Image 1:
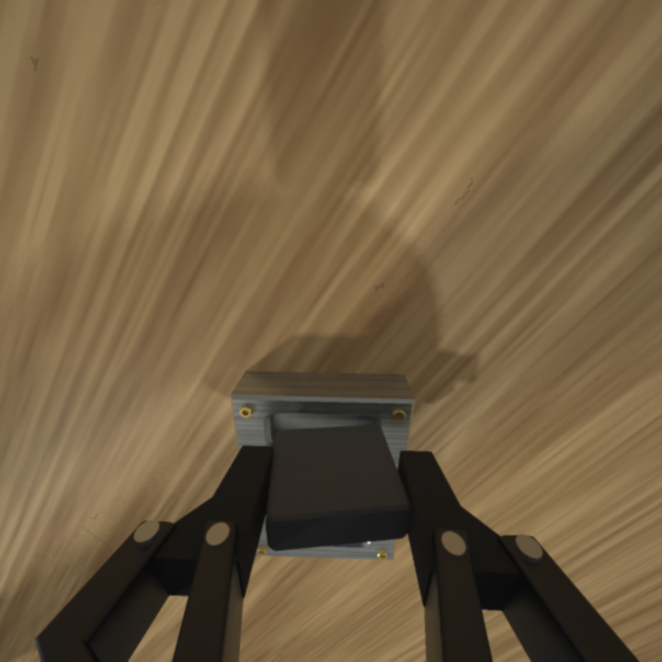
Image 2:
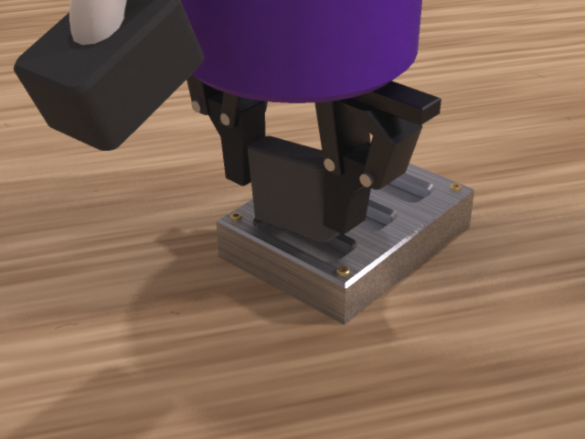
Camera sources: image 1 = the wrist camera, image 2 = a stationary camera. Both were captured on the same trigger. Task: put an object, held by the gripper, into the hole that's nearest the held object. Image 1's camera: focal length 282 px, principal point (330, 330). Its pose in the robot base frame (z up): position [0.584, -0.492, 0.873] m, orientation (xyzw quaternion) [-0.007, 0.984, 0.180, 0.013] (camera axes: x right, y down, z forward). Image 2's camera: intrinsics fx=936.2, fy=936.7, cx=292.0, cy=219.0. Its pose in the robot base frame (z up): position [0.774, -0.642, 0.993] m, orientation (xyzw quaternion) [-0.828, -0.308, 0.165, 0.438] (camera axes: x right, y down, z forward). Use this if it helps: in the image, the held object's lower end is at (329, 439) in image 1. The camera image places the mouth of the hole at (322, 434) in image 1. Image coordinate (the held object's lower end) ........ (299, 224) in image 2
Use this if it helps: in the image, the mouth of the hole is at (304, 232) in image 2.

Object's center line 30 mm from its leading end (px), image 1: (340, 528)
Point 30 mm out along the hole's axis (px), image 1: (315, 515)
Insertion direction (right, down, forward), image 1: [0.03, -0.35, 0.93]
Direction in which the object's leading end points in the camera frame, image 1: [-0.10, -0.38, 0.92]
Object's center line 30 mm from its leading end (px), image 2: (292, 151)
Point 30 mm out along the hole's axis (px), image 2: (304, 164)
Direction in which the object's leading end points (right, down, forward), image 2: [0.08, 0.88, 0.47]
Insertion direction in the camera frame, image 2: [0.00, 0.83, 0.56]
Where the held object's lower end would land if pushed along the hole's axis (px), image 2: (299, 230)
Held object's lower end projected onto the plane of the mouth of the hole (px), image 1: (329, 435)

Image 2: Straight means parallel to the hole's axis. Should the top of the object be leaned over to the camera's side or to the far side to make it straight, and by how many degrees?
To the camera's side, 6 degrees.

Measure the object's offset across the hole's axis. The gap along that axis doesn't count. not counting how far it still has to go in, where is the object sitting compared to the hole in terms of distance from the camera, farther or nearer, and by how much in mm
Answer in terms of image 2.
farther, 1.8 mm

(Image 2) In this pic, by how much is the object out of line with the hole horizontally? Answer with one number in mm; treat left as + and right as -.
+1.9 mm

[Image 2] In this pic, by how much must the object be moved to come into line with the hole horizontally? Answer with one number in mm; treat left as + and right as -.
-1.9 mm

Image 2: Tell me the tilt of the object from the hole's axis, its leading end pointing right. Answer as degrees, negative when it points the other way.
4
